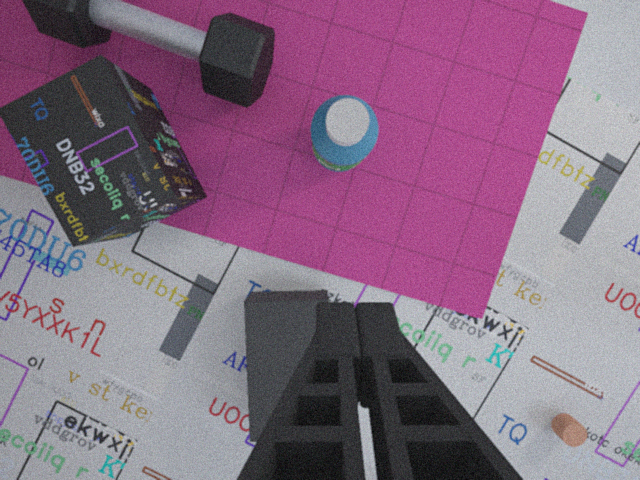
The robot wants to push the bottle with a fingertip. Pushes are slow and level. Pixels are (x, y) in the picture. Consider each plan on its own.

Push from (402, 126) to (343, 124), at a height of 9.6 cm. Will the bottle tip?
Yes

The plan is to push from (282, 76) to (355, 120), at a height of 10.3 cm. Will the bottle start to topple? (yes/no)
yes

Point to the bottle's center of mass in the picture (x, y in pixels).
(342, 136)

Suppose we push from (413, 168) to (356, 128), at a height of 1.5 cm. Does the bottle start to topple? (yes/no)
no

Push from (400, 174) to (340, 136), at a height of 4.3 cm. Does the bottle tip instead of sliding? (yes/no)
no

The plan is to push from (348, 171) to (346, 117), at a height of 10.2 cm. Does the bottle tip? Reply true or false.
true

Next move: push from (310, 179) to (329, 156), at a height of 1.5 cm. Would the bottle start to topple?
No.
